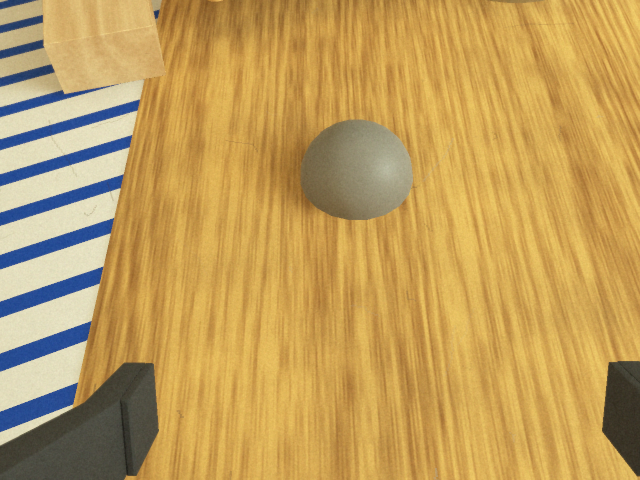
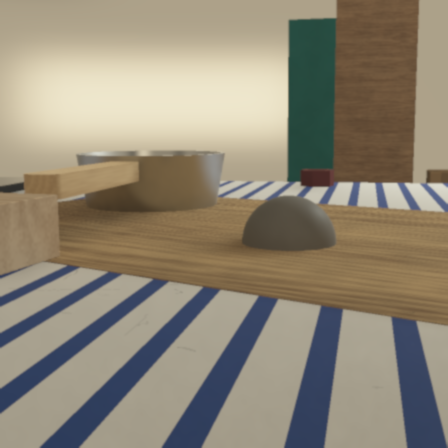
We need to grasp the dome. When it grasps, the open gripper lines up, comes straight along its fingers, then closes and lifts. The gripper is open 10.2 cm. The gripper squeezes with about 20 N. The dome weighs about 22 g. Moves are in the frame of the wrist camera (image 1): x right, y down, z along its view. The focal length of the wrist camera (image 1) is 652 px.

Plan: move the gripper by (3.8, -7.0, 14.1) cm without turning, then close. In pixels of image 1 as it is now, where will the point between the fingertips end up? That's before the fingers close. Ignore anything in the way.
(436, 163)

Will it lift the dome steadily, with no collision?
No
